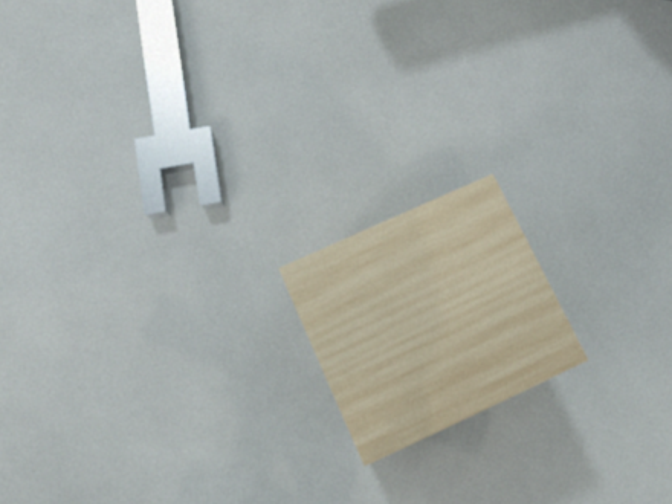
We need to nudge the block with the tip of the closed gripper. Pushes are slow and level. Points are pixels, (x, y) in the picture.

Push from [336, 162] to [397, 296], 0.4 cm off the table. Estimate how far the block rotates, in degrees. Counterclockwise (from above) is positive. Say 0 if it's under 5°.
0
